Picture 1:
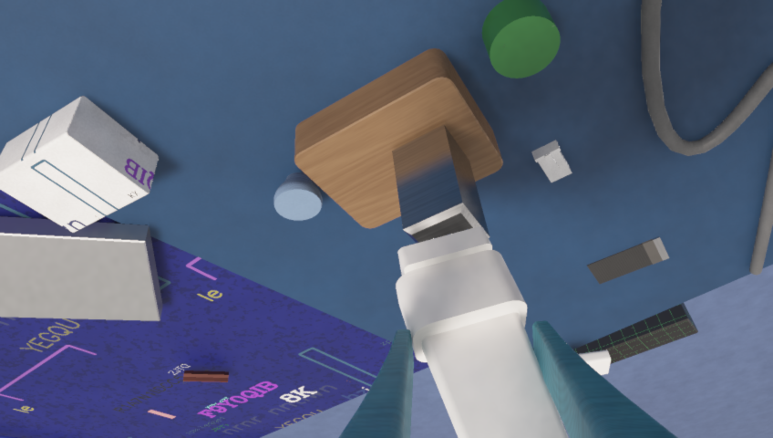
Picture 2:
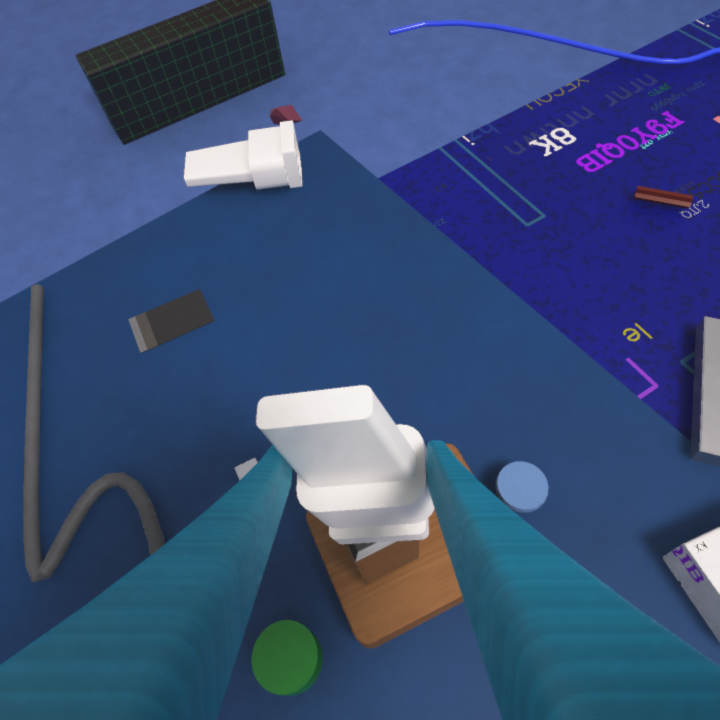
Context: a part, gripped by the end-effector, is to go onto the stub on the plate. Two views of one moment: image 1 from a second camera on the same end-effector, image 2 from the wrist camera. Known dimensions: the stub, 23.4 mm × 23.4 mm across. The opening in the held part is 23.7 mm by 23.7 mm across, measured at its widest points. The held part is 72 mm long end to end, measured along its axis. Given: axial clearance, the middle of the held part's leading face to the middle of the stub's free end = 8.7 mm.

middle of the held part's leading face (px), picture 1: (442, 263)
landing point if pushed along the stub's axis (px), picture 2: (382, 503)
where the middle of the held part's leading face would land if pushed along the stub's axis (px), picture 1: (439, 244)
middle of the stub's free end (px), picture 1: (448, 237)
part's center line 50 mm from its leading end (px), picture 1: (495, 393)

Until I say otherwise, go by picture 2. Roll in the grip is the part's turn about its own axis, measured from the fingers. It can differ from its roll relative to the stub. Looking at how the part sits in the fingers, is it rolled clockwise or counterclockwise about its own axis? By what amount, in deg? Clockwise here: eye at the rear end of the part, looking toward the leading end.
counterclockwise, 0.5 deg
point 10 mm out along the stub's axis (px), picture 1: (452, 260)

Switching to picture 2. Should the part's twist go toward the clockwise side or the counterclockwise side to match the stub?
counterclockwise

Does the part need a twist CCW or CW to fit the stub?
It needs a 24.8° twist CCW.

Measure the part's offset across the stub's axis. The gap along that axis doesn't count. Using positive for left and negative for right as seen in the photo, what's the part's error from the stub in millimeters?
-3.9 mm

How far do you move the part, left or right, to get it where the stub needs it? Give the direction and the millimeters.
3.9 mm left

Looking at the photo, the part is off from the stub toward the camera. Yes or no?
No
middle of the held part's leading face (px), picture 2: (380, 494)

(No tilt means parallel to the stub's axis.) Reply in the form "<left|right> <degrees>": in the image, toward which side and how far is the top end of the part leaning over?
left 9.4

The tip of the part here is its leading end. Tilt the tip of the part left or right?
Left
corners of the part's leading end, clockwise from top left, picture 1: (397, 247), (483, 224), (483, 277), (405, 299)
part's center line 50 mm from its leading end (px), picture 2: (339, 441)

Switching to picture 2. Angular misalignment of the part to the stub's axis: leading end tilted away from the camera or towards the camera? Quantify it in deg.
away, 1.2 deg
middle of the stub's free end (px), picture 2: (372, 512)

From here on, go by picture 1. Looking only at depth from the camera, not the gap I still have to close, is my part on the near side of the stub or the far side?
It's on the far side.

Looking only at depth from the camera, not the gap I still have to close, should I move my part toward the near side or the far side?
Toward the near side.
